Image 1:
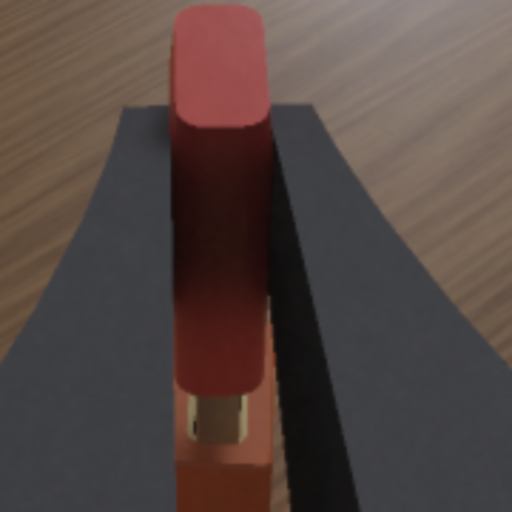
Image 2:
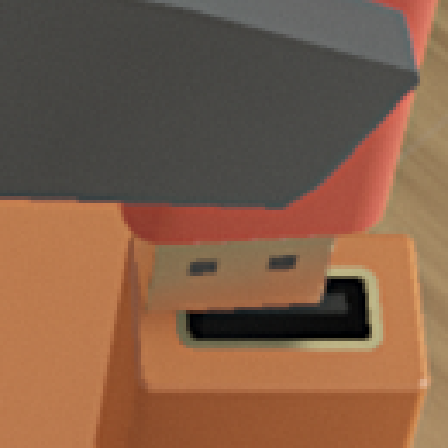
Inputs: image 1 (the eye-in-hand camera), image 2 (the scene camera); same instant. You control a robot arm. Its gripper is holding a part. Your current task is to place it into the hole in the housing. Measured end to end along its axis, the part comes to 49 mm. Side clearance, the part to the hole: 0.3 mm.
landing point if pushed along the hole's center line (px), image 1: (215,416)
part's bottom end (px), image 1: (216,397)
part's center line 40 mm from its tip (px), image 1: (219,136)
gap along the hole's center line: 3.4 mm
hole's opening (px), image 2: (277,308)
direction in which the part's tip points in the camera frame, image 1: [0.01, 0.74, 0.68]
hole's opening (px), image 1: (218,388)
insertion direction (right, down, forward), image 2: [-0.04, 0.63, 0.78]
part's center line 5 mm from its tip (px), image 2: (236,241)
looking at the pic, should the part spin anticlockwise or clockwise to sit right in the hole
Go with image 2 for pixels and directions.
clockwise
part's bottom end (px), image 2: (228,280)
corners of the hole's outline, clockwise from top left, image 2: (182,275), (366,276), (372,341), (187,340)
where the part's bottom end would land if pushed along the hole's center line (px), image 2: (223,305)
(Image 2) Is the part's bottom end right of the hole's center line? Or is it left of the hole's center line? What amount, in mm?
left, 3.6 mm
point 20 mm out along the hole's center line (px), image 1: (220,271)
